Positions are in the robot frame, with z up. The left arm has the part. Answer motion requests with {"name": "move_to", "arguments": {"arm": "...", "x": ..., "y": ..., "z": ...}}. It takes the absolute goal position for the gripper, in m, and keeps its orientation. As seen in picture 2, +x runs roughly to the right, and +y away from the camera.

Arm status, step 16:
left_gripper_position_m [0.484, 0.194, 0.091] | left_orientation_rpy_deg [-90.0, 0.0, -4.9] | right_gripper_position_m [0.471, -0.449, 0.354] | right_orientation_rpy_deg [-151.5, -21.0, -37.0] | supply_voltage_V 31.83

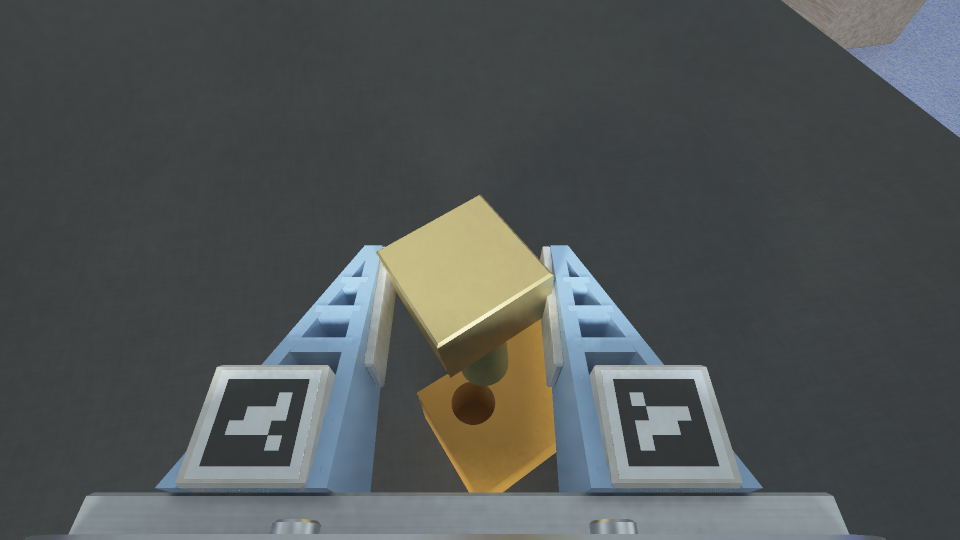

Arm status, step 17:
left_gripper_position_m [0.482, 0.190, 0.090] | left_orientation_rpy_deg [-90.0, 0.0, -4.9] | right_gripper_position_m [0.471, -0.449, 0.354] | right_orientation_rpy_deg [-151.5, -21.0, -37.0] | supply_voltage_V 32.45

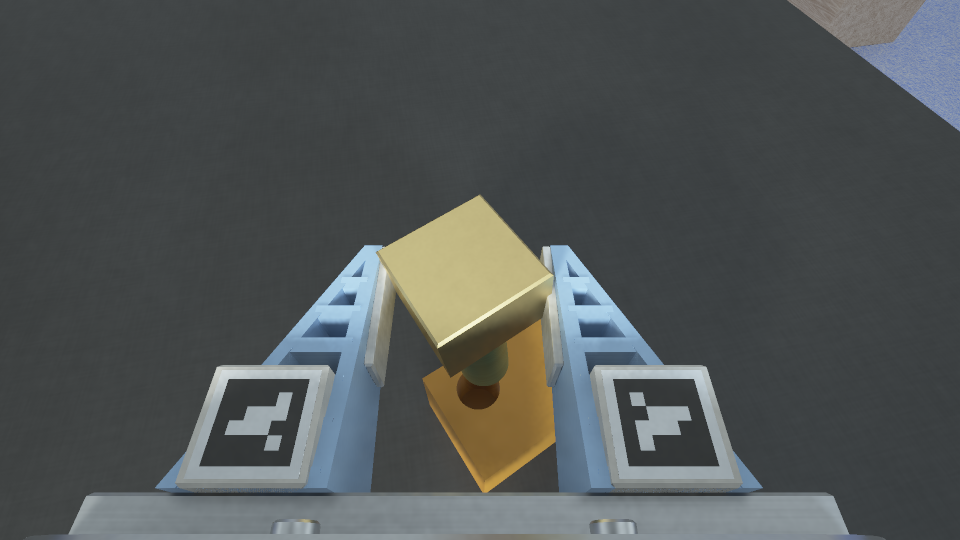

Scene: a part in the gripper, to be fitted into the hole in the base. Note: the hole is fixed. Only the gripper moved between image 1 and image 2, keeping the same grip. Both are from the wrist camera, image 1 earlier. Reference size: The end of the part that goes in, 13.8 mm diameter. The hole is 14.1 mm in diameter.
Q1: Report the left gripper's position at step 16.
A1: [0.484, 0.194, 0.091]

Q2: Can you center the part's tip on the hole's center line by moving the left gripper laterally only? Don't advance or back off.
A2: {"name": "move_to", "arguments": {"arm": "left", "x": 0.480, "y": 0.190, "z": 0.090}}
